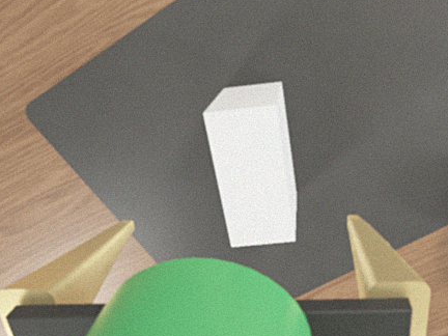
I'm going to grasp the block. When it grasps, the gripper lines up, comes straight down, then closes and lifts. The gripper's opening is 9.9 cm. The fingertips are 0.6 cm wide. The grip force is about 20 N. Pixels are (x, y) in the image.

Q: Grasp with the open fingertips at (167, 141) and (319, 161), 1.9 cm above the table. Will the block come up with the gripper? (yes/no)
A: yes
